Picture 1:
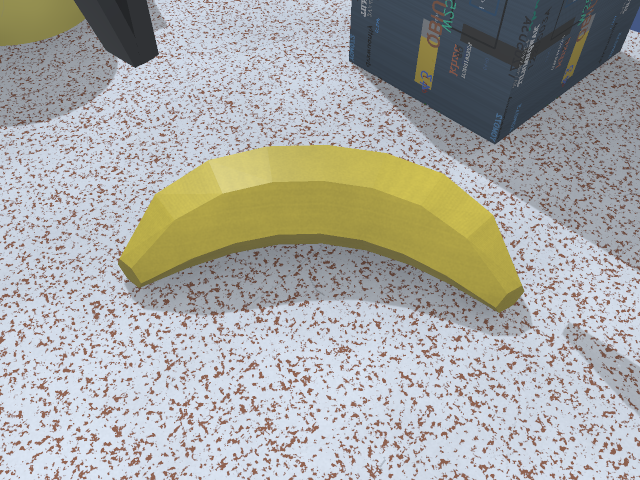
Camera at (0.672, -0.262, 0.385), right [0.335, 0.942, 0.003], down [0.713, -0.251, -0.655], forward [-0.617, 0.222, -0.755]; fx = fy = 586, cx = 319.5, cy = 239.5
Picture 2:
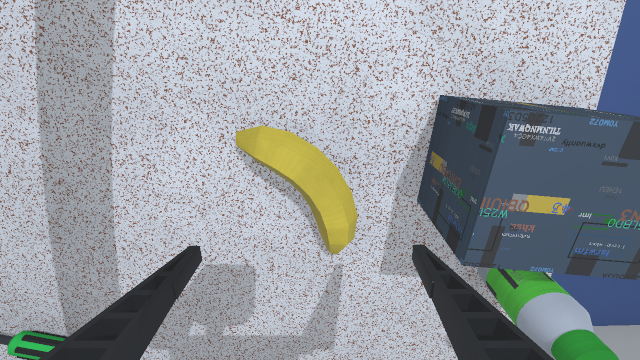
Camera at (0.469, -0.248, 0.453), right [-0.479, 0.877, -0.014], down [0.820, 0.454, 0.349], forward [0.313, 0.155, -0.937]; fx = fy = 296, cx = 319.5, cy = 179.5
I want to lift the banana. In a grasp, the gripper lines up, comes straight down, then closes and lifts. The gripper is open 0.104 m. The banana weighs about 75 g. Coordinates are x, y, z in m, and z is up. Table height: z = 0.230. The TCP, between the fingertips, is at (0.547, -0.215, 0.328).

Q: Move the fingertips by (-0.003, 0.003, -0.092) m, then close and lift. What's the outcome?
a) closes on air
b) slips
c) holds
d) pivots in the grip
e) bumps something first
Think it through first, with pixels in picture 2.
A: Open fingertips: (251, 183) and (384, 181)
Their height above the table: 0.006 m
Way in: clear.
The fingers overlap it by 0.024 m from their tips.
Width at the pads: 0.047 m
Once gripped, the pads press on it about 10° from head-on.
Weight: about 75 g
Center of mass: (311, 186), 0.004 m horizontally from the middle of where it's gripped
The pads can hold that.
Answer: c

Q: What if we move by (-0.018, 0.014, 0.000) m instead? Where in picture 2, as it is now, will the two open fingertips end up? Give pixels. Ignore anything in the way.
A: (242, 237) and (459, 235)

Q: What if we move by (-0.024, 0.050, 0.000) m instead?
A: (312, 258) and (524, 257)

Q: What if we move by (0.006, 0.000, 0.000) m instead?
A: (197, 261) and (405, 260)

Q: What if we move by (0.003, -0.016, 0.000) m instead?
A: (167, 244) and (380, 243)
